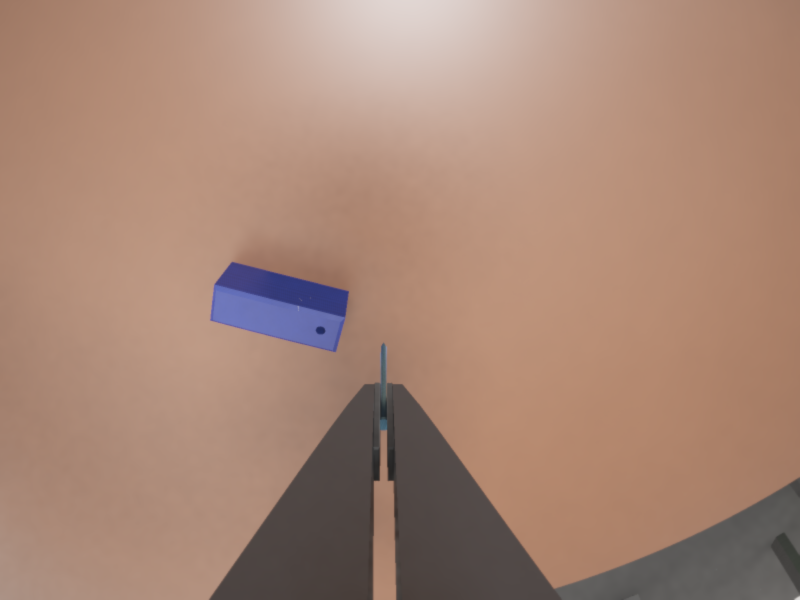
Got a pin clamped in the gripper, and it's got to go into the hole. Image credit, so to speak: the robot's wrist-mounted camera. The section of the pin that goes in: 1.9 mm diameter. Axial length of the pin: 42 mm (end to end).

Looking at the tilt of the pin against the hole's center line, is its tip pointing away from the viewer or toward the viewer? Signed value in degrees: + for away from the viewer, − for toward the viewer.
-2
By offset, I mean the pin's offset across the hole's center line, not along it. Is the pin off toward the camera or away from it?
toward
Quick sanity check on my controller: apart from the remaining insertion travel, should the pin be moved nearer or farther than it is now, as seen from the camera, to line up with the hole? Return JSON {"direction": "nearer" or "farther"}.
{"direction": "farther"}
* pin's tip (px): [383, 342]
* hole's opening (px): [320, 330]
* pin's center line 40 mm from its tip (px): [383, 420]
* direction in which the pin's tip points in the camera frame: [-0.03, -0.46, 0.89]
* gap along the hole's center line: 25 mm
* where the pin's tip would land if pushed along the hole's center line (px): [382, 310]
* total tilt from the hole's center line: 2°
